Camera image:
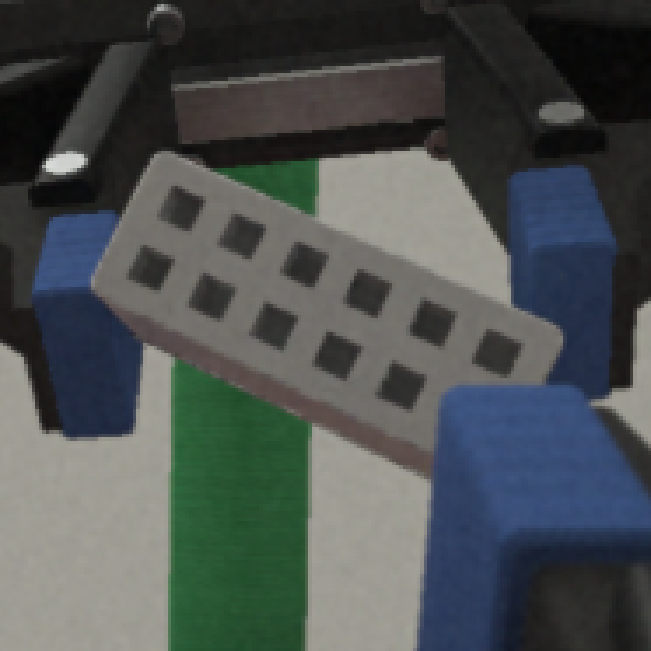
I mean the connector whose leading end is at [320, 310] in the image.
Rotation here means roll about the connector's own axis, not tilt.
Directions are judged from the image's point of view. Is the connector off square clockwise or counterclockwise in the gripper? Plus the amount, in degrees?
Clockwise, 30 degrees

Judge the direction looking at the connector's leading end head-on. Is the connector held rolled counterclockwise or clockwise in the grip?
Clockwise

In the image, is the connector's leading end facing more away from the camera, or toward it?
Toward
